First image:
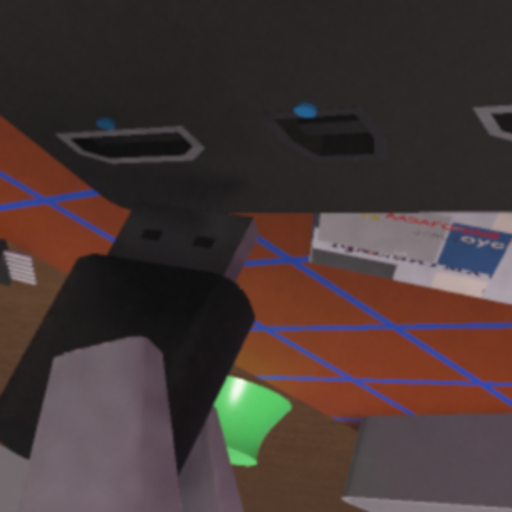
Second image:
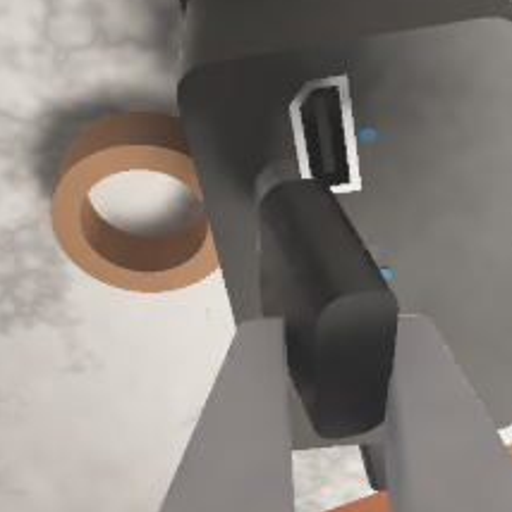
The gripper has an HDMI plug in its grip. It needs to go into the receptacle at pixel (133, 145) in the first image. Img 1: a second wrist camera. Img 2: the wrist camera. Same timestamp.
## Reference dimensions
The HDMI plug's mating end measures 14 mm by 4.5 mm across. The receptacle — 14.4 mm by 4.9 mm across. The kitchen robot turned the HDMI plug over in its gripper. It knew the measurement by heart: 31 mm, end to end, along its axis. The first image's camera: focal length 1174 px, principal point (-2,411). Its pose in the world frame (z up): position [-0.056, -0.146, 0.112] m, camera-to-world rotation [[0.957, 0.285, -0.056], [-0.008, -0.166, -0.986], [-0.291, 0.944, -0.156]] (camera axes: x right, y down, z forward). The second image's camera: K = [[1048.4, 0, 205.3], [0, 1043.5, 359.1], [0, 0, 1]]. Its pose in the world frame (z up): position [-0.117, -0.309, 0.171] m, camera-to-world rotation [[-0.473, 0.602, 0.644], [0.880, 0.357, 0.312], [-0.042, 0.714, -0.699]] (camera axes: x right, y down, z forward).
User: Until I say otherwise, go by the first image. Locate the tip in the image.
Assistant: (199,221)
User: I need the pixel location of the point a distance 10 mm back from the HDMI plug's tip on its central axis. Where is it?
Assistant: (161,294)
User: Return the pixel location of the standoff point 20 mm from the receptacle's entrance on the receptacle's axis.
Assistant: (81,319)
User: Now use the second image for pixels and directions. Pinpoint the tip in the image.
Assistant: (272,209)
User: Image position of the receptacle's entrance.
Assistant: (324,139)
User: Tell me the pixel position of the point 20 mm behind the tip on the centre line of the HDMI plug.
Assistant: (322,307)
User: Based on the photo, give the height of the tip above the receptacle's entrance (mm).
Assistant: 5.3
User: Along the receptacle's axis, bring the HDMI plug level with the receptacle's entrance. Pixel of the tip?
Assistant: (272,184)
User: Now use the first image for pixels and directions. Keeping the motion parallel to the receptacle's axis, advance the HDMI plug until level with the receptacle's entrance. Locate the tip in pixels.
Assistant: (212,176)
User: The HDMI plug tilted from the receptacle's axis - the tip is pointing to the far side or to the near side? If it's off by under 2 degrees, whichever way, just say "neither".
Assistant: Far side
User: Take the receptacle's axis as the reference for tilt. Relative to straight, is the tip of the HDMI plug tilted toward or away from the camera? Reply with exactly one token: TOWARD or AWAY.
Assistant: AWAY
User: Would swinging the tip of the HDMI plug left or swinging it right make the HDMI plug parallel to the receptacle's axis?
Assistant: Left
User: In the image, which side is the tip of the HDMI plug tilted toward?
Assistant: Right
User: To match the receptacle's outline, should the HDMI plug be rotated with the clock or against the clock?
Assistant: against
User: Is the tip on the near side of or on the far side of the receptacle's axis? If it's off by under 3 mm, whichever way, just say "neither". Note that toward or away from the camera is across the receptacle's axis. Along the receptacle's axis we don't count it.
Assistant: neither
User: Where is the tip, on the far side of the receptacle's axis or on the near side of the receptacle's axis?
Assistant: Far side
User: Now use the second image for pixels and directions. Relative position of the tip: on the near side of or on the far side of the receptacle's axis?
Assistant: Far side
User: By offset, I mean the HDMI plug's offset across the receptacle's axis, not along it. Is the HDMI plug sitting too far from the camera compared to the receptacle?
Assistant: Yes
